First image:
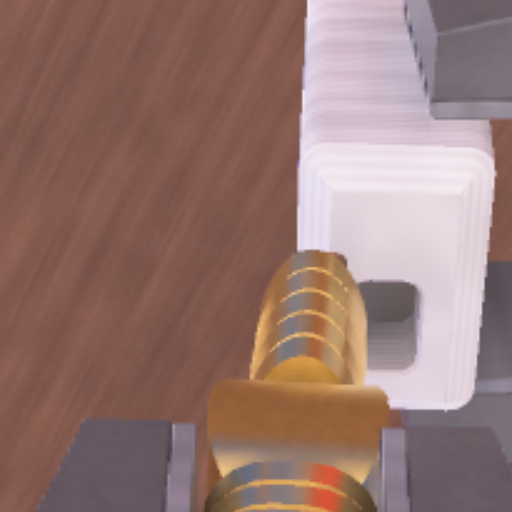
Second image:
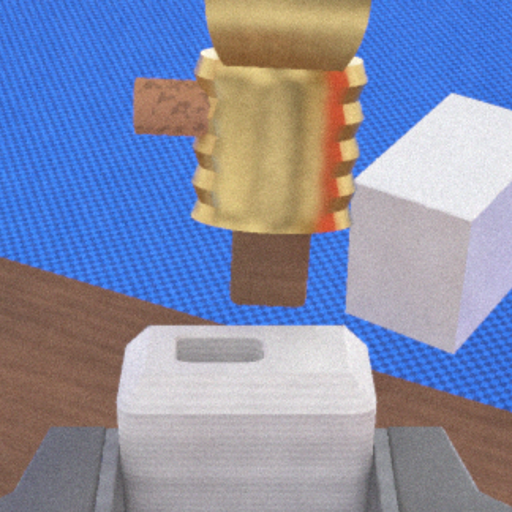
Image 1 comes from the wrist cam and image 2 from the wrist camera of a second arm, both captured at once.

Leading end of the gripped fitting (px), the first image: (317, 292)
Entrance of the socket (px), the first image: (384, 328)
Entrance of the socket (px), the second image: (219, 347)
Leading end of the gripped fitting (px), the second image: (267, 297)
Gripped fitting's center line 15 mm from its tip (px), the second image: (277, 122)
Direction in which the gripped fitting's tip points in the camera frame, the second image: [-0.05, 0.81, 0.58]
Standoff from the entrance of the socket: 0.23 cm
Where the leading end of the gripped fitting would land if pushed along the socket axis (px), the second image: (267, 321)
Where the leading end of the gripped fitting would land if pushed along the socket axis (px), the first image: (317, 275)

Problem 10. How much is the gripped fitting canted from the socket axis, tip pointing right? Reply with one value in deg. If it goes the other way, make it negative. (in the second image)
-3

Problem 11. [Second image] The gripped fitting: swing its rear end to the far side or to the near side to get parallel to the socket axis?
Near side

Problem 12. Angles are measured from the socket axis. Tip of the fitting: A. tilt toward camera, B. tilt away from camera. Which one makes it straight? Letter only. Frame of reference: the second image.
B

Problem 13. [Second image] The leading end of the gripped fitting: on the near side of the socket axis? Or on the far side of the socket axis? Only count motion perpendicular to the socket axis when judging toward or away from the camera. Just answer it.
Far side

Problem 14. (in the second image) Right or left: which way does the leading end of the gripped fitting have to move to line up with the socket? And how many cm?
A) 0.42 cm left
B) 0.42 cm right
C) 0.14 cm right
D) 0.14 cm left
A

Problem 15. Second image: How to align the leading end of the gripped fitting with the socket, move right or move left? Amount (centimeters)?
Left, 0.42 cm

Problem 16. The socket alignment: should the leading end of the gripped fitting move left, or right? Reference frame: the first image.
Right

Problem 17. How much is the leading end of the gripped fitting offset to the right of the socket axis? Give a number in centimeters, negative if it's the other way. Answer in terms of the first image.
-0.48
